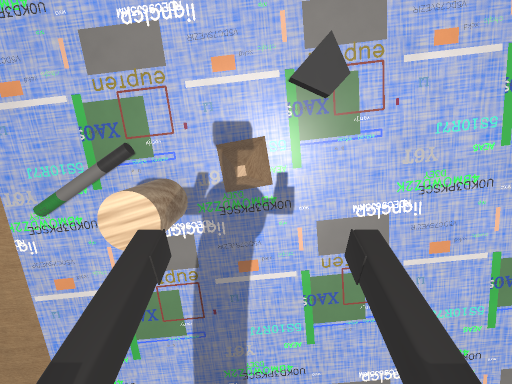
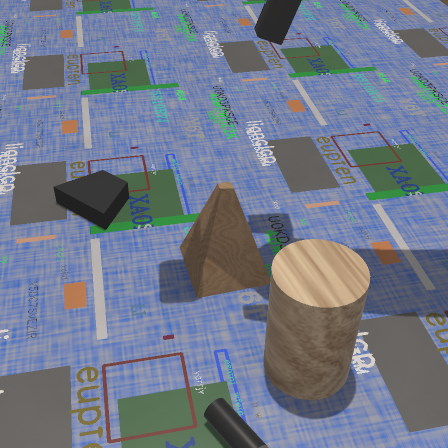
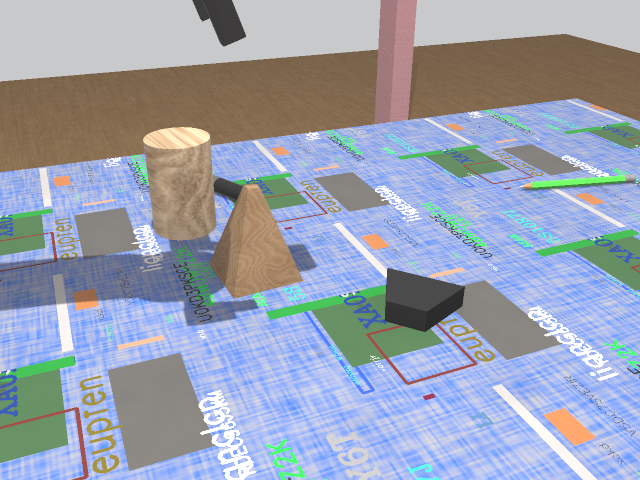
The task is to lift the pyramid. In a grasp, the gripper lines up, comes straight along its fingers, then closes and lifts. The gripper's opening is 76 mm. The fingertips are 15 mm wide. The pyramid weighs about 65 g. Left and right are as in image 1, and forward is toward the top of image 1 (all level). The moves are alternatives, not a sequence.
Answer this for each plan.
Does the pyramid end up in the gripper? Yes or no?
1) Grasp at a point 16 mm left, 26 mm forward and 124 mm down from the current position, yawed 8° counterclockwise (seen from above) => Yes
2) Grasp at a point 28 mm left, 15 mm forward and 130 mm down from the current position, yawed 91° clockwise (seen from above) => No
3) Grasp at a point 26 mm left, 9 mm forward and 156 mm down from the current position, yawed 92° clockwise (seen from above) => Yes
